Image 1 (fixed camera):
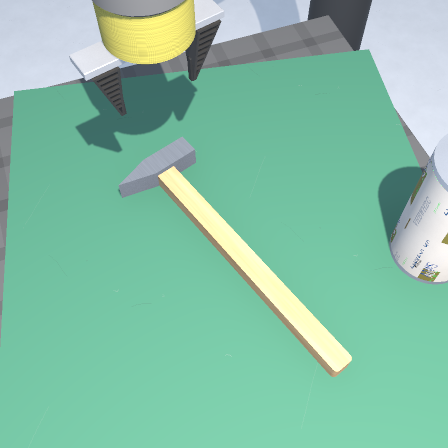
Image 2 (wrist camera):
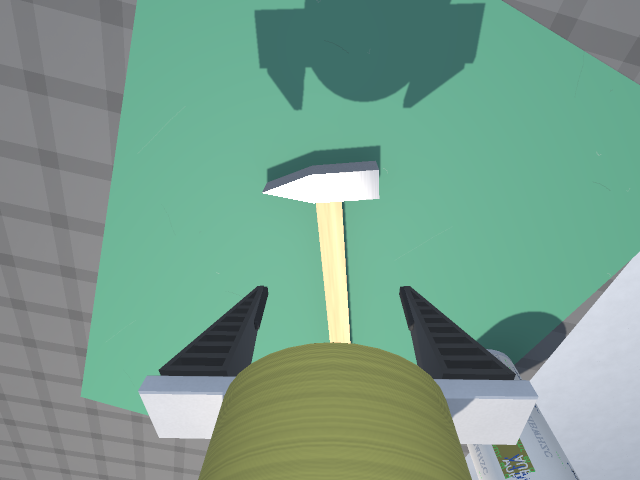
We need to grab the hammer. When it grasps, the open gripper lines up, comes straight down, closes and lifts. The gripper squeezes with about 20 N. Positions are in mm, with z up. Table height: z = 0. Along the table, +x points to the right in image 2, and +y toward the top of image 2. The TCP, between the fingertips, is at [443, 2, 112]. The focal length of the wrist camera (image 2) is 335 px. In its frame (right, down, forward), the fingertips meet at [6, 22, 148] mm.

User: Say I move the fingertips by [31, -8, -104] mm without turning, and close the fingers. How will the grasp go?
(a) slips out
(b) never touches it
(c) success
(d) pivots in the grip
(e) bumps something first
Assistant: e
